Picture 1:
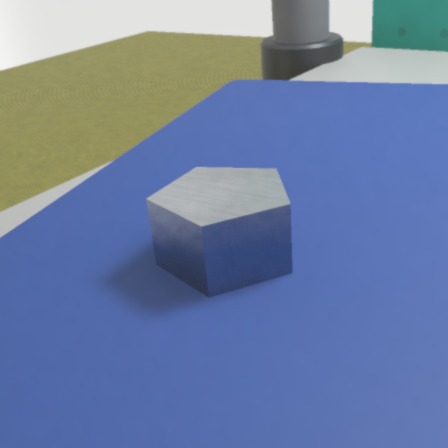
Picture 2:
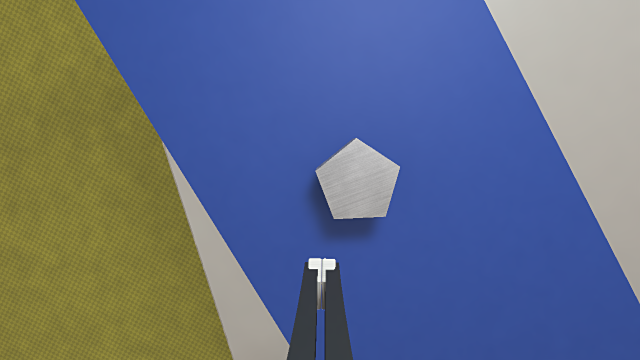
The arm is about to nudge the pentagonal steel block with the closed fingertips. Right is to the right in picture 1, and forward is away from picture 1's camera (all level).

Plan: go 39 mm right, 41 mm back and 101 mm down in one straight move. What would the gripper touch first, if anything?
Nothing
